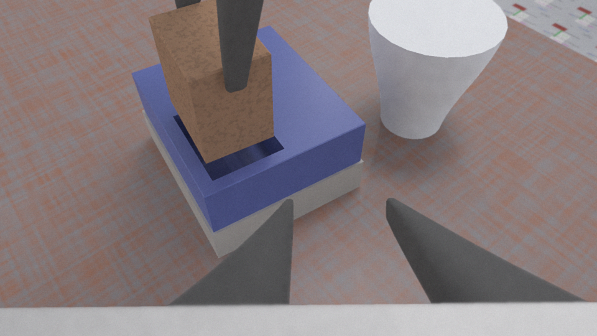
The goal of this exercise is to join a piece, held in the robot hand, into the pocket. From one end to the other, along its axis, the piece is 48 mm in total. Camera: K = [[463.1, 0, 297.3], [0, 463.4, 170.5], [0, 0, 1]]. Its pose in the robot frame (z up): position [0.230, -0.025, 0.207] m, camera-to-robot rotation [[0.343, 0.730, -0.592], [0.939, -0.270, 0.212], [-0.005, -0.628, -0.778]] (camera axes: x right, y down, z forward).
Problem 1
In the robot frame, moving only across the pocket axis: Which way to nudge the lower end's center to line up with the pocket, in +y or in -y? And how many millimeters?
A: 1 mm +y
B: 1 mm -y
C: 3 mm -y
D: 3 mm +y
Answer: A
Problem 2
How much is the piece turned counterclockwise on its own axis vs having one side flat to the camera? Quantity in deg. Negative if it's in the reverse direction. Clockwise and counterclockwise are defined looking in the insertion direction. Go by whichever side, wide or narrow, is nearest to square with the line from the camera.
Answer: 17
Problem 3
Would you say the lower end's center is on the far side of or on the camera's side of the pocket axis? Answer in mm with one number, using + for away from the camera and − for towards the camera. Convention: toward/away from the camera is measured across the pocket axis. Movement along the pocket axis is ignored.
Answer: 5
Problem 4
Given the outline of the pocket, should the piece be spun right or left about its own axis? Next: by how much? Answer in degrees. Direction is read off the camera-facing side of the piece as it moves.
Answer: 2 deg right
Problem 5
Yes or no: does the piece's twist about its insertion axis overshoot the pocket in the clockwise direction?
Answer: Yes
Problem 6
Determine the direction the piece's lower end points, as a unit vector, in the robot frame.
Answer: [-0.04, -0.01, -1.00]
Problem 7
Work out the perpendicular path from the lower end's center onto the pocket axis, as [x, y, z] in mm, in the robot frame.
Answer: [5.0, 1.0, 0.0]
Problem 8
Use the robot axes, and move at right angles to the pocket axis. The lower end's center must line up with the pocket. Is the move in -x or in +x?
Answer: +x
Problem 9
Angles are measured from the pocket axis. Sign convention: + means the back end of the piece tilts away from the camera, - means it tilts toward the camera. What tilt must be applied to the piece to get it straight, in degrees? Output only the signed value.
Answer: +2
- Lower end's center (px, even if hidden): [221, 119]
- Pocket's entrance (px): [227, 132]
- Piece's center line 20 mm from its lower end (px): [216, 87]
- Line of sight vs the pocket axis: 44 deg
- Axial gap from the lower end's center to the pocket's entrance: 4 mm
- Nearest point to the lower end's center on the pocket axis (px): [225, 126]
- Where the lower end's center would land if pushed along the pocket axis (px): [222, 125]
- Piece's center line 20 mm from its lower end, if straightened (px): [215, 86]
